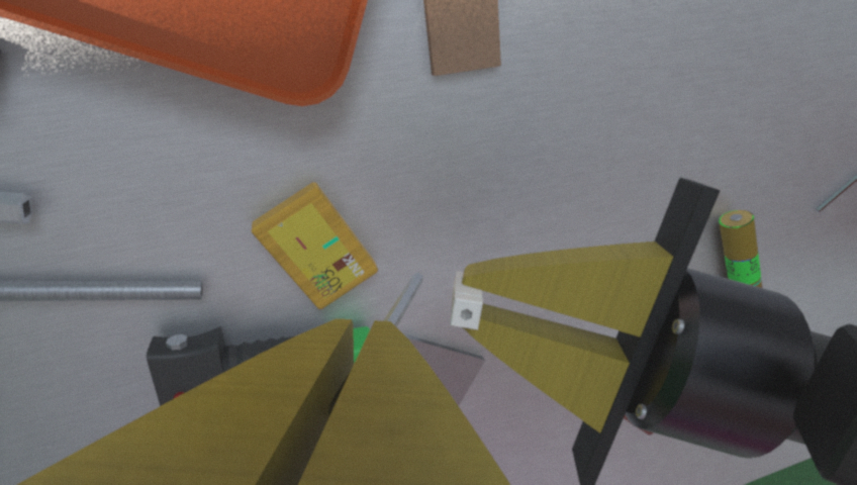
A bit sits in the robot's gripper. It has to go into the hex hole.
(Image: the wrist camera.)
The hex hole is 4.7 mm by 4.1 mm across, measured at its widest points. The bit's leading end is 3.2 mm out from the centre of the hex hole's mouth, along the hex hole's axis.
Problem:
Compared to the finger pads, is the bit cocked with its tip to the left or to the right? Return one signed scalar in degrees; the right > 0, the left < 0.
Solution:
6

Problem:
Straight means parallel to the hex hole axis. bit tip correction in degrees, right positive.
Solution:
-6

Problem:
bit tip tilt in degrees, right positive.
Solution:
6

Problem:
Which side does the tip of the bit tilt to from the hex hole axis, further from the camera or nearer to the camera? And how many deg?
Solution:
0°

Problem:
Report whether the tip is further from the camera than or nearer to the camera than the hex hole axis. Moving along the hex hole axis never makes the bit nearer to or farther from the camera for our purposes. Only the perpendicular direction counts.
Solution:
Nearer

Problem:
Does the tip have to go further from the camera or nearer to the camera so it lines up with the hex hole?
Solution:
Further
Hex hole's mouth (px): (466, 314)
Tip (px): (418, 277)
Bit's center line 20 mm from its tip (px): (405, 298)
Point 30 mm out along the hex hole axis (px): (466, 356)
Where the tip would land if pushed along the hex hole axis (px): (418, 274)
